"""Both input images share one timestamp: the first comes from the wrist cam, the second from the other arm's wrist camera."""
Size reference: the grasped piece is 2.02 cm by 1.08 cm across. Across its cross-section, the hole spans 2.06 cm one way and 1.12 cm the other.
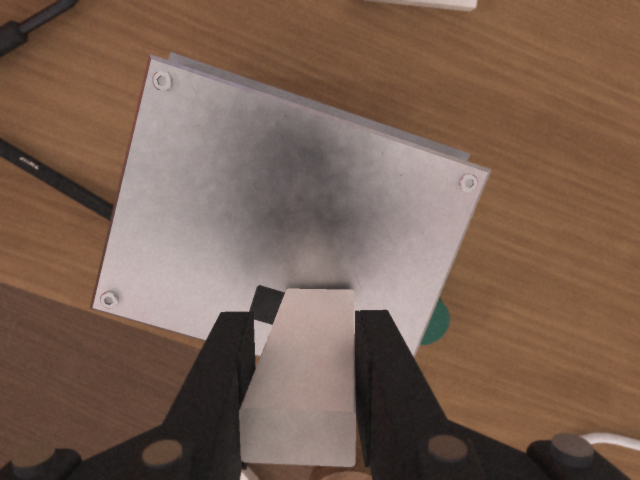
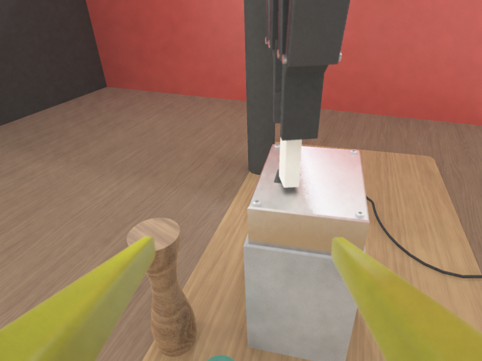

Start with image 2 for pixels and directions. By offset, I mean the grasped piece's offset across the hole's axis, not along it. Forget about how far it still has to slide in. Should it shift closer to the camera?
No

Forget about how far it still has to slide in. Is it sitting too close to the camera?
Yes

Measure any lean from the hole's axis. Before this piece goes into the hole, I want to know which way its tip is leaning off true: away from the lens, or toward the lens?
Toward the lens

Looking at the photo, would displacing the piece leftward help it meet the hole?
Yes

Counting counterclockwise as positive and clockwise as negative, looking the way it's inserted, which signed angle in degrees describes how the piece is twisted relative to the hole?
18°

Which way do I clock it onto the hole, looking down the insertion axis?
Clockwise
